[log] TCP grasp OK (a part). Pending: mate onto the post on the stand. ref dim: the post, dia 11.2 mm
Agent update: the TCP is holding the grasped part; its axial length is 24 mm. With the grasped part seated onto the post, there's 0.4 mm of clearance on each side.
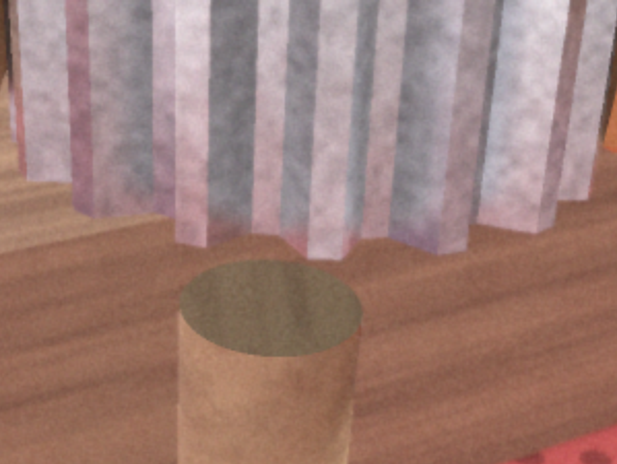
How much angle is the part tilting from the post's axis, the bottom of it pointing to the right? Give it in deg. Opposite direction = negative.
+1
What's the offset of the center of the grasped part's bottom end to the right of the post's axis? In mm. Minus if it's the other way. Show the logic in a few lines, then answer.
Bottom at x=305, y=148, post at x=271, y=305
Gap along the axis ≈ 10.4 mm
Pushed straight on, it lands at x=294, y=307
Its miss has a component of 22.7 px to the right
Scale that way ≈ 16.4 px/mm
Offset = 22.7 / 16.4 = 1.4 mm
Final answer: +1.4
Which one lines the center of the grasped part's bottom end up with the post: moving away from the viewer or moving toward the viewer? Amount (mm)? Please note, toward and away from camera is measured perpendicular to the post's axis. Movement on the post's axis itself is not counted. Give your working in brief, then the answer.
Bottom at x=305, y=148, post at x=271, y=305
Gap along the axis ≈ 10.4 mm
Pushed straight on, it lands at x=294, y=307
Its miss has a component of 0.3 px away from the viewer
Scale that way ≈ 8.64 px/mm
Offset = 0.3 / 8.64 = 0.0 mm
Final answer: 0.0 mm
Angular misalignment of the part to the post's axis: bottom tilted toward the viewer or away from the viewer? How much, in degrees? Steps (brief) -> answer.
If it were straight, the part would be seen about 65° from end-on
It's seen about 72° from end-on
Its top leans 72 - 65 = 7° away from the viewer, so its bottom points toward the viewer
Final answer: toward, 7 deg
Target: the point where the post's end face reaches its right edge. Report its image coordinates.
x=362, y=312
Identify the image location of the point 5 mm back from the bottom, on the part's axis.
x=310, y=58
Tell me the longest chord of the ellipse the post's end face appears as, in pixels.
184 px
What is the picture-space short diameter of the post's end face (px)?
97 px
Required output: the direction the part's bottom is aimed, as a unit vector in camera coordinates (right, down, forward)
[-0.06, 0.85, 0.52]
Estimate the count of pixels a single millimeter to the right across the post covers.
16.4
